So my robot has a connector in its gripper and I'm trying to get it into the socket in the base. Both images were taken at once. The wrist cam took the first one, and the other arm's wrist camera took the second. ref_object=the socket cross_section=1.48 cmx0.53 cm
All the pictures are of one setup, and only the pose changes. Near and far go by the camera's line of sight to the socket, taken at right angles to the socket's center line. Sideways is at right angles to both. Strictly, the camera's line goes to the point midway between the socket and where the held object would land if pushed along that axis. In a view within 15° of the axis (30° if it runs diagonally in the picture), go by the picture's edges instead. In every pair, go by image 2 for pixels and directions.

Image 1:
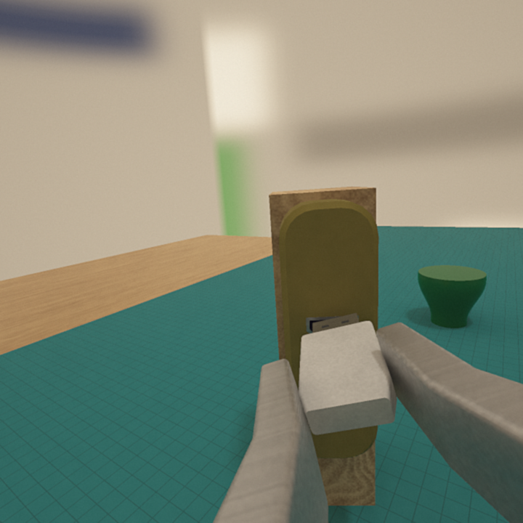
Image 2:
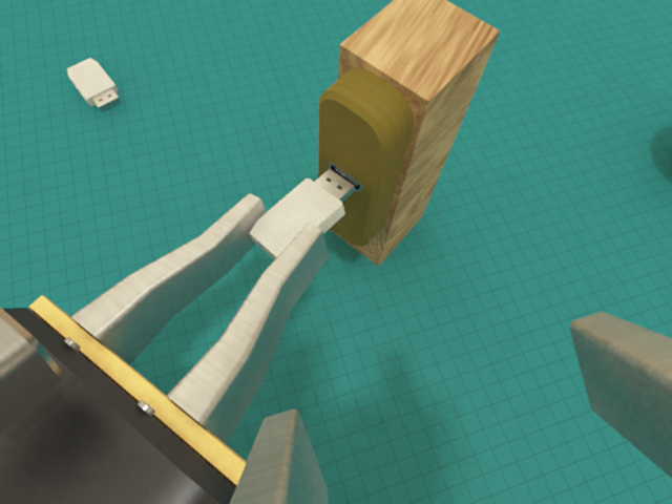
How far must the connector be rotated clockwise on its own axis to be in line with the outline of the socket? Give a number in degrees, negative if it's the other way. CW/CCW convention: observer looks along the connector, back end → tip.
14
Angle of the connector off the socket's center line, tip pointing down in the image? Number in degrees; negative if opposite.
3
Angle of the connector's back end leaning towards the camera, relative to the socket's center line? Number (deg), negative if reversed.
-6
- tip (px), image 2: [342, 180]
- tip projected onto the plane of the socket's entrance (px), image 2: [347, 176]

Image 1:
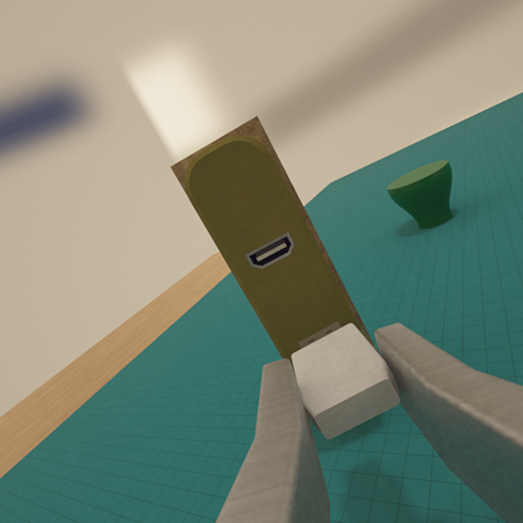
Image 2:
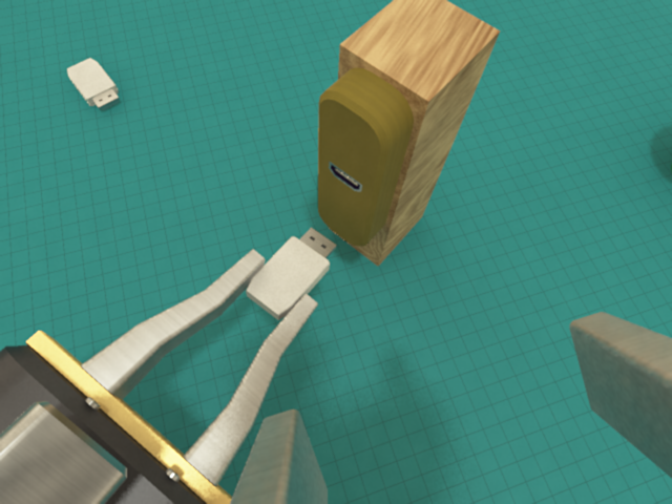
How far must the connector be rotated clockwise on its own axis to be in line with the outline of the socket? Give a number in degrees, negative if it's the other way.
1
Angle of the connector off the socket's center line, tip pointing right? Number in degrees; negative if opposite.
-1
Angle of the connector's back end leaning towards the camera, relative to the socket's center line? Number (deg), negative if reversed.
5
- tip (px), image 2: [323, 238]
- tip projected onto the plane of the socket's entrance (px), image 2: [344, 217]

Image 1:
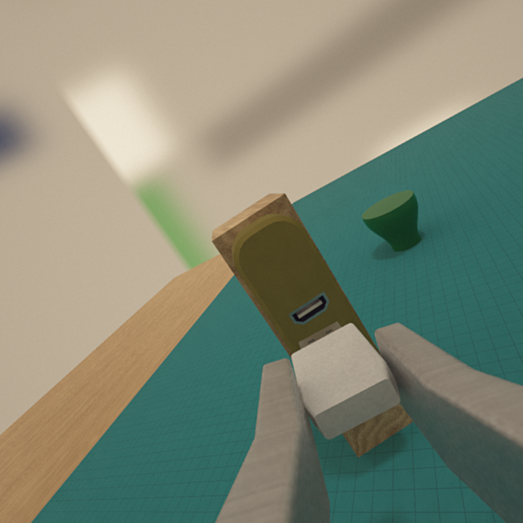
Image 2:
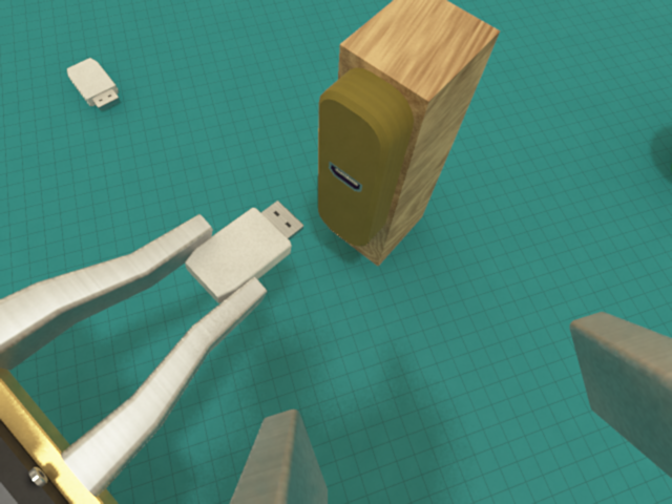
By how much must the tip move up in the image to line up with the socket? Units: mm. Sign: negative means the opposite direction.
-4.2
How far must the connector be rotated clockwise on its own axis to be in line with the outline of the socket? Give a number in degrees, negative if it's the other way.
-3
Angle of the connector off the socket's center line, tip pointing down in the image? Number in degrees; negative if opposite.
6
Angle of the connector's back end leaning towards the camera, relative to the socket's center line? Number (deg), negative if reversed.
4
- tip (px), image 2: [290, 215]
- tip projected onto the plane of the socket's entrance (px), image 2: [338, 169]

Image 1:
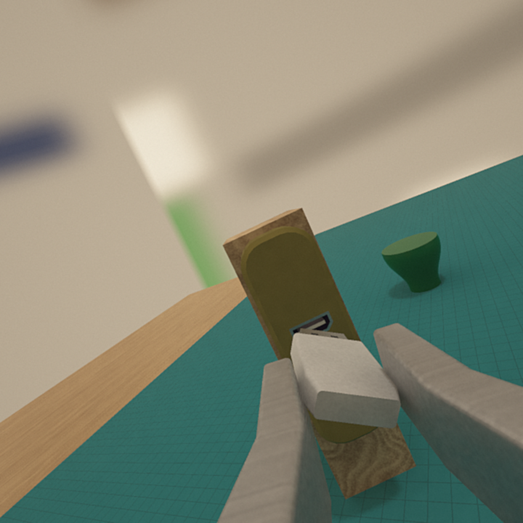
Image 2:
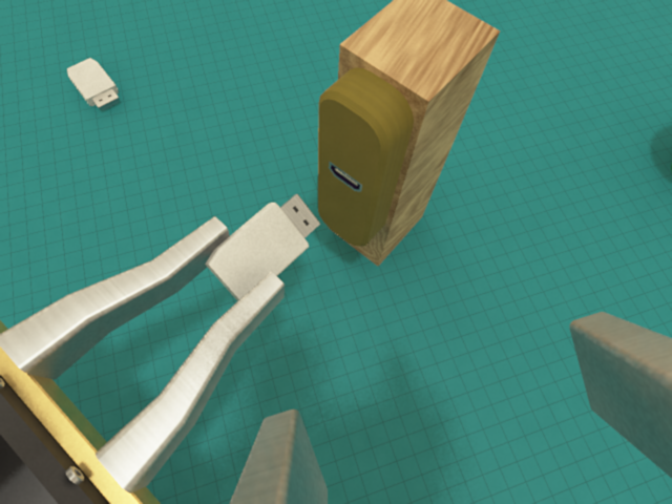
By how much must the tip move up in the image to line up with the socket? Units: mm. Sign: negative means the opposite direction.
-1.7
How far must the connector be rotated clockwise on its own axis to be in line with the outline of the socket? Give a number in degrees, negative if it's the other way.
-33
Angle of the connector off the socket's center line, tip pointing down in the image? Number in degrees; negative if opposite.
3
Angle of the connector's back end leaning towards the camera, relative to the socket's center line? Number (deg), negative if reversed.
-1
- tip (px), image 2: [306, 209]
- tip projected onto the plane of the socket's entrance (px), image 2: [345, 171]

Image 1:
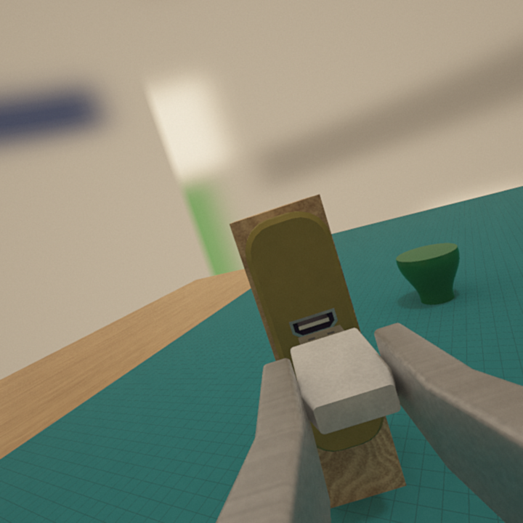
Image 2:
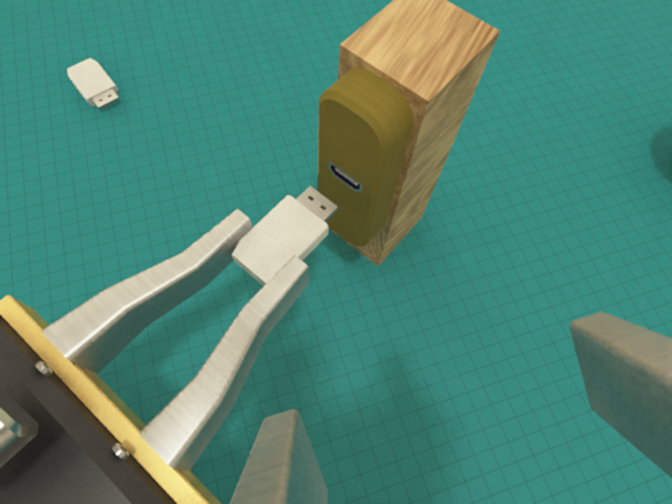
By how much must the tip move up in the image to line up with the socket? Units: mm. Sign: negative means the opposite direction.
0.0
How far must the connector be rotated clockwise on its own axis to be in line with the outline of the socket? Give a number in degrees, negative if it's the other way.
0
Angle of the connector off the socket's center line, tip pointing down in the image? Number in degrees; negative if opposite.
0
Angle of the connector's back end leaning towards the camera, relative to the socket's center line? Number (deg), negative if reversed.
0
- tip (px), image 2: [324, 198]
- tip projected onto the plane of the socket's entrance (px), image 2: [345, 178]

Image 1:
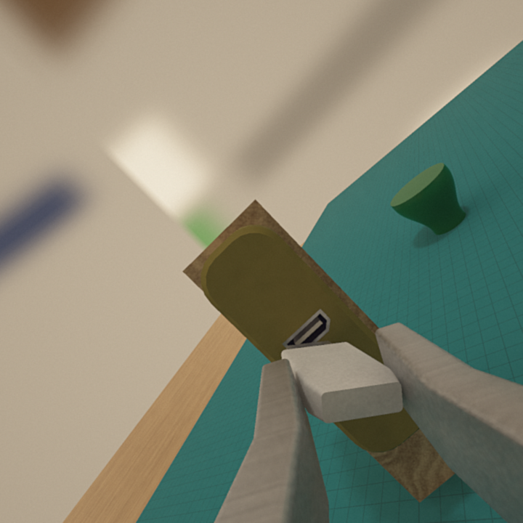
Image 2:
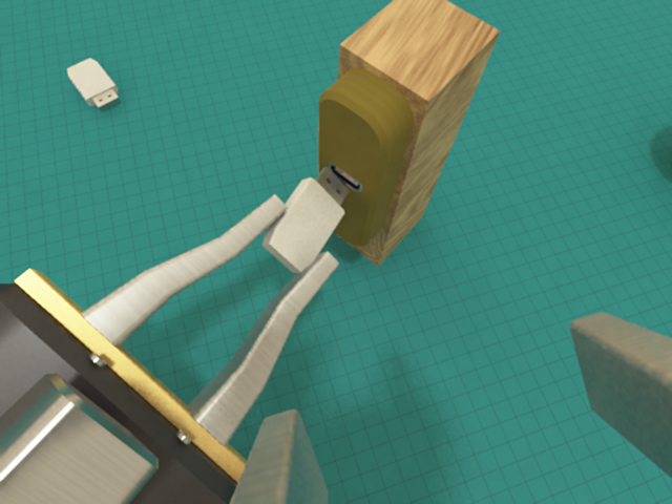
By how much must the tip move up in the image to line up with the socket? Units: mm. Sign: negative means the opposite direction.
-2.3
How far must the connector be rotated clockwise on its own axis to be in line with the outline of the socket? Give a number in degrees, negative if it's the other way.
-40
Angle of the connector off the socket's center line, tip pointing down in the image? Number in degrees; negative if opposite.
-10
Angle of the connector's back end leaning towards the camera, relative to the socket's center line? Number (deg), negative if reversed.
4
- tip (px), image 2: [335, 179]
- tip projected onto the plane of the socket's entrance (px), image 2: [337, 177]
